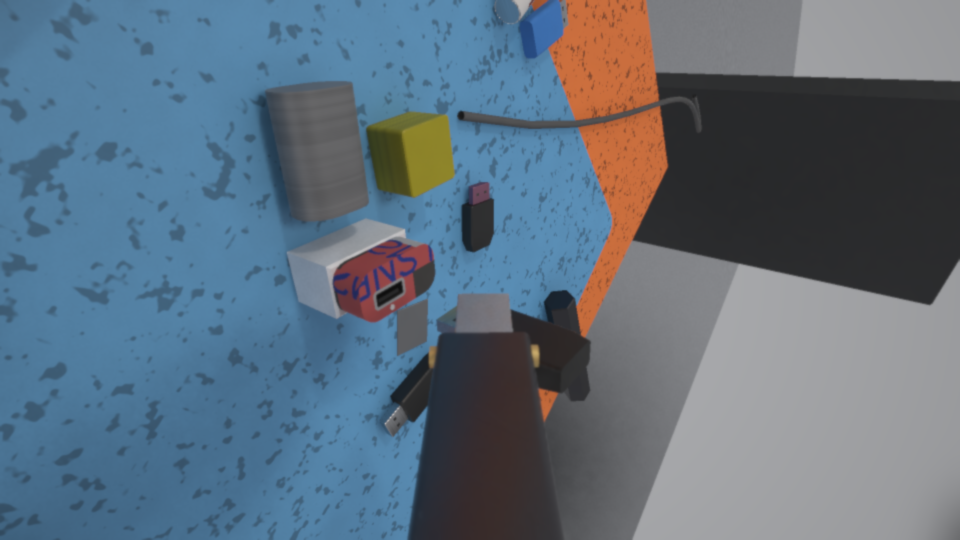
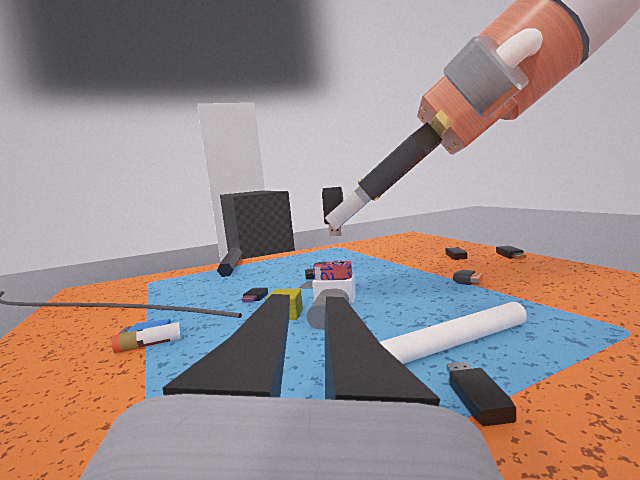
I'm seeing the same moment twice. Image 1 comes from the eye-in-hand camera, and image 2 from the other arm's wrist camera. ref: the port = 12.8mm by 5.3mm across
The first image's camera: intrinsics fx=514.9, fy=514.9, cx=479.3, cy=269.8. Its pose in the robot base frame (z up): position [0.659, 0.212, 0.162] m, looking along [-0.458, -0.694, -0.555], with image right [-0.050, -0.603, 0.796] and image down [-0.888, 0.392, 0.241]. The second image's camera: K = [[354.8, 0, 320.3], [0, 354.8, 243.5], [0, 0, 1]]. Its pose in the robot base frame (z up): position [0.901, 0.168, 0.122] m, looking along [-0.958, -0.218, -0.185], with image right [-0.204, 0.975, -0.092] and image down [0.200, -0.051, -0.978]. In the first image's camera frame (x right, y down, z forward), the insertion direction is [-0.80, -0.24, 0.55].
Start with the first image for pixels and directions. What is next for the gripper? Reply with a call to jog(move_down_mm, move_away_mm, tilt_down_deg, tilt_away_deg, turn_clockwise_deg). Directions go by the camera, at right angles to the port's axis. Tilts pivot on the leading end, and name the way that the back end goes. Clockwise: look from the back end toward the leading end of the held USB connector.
jog(-0.2, -0.2, 0, 0, 0)
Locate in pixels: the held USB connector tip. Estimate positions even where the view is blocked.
(448, 316)
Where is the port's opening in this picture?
(389, 293)
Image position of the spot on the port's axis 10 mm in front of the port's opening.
(410, 301)
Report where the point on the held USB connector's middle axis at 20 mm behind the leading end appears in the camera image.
(498, 336)
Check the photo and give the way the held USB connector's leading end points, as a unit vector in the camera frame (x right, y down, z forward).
[-0.79, -0.24, 0.56]
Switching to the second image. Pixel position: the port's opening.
(338, 262)
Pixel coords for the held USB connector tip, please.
(335, 235)
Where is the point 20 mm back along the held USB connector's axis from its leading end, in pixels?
(334, 214)
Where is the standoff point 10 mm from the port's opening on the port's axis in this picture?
(337, 252)
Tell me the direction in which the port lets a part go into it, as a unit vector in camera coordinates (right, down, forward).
[0.09, 0.98, 0.18]
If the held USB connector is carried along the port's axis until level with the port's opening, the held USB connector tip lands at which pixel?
(338, 262)
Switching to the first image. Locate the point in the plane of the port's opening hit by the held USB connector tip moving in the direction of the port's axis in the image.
(390, 294)
